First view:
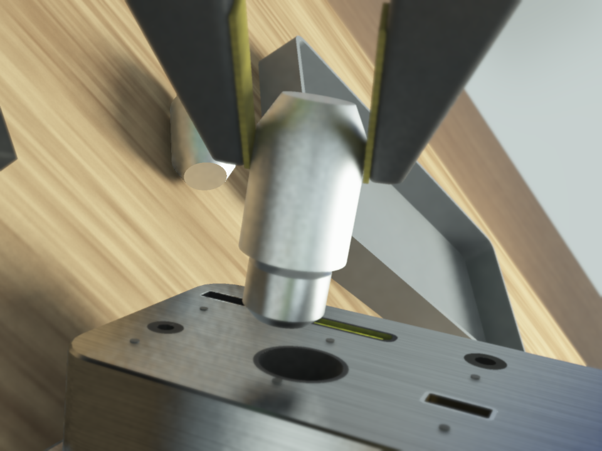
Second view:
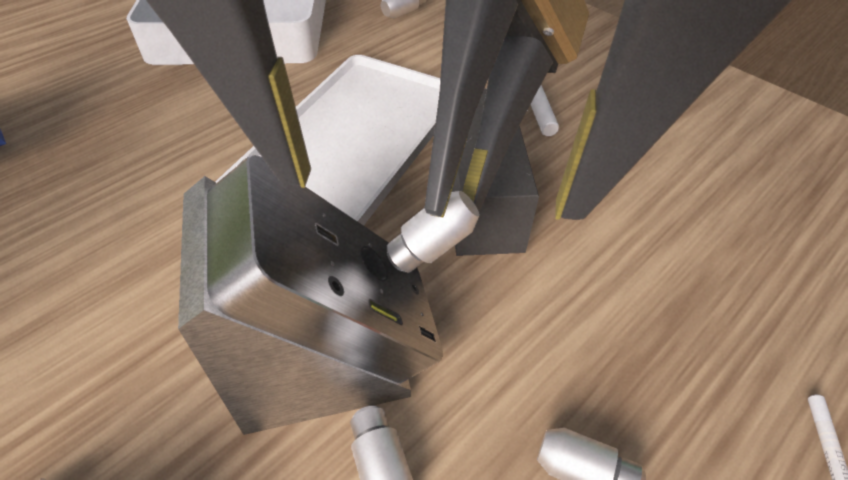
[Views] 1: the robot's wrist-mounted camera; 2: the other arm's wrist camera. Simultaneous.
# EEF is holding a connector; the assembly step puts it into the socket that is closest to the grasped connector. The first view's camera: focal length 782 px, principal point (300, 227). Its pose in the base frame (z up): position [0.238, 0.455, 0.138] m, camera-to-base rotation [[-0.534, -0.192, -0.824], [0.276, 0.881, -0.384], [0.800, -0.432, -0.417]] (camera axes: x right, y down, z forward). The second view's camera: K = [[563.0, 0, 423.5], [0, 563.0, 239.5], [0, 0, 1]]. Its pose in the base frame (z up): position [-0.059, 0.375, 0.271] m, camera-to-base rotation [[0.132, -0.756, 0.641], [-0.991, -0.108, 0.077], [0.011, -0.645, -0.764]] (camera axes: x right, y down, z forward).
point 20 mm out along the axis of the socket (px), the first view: (311, 269)
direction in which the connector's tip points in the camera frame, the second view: [-0.74, 0.57, 0.35]
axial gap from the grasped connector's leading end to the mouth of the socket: 8.5 mm

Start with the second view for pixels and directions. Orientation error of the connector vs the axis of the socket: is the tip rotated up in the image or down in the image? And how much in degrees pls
down, 4 degrees

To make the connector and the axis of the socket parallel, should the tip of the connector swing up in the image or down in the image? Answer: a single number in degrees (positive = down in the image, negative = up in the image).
-4
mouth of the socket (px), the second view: (374, 263)
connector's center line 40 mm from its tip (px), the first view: (314, 126)

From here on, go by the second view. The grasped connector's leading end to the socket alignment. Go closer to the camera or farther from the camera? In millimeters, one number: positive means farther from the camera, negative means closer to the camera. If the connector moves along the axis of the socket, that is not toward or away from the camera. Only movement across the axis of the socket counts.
-3.8
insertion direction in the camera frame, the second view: [-0.79, 0.52, 0.32]
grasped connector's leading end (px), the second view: (396, 260)
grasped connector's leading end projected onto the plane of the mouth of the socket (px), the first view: (277, 355)
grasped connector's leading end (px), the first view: (281, 316)
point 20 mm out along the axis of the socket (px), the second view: (407, 241)
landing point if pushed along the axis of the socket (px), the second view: (382, 269)
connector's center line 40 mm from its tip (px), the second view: (459, 210)
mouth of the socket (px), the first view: (300, 363)

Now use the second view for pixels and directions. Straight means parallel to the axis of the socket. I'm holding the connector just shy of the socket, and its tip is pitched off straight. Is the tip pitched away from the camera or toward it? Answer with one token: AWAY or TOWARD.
AWAY

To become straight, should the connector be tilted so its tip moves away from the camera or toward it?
It should be tilted so its tip moves toward the camera.

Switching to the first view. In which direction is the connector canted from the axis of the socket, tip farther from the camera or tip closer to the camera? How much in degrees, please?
farther, 3 degrees
